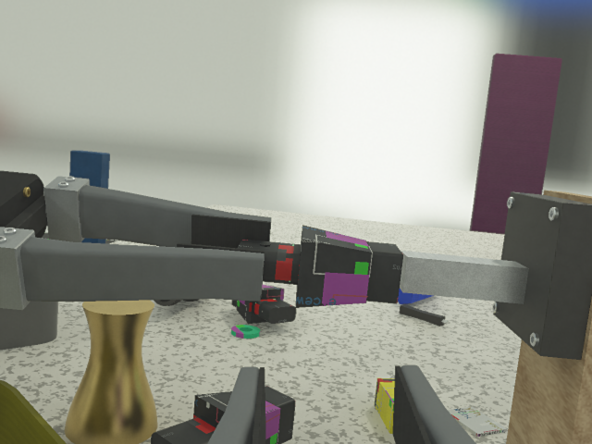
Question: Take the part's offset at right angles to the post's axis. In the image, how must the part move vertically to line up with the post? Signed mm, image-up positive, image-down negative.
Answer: +1 mm

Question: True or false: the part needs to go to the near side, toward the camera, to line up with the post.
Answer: False
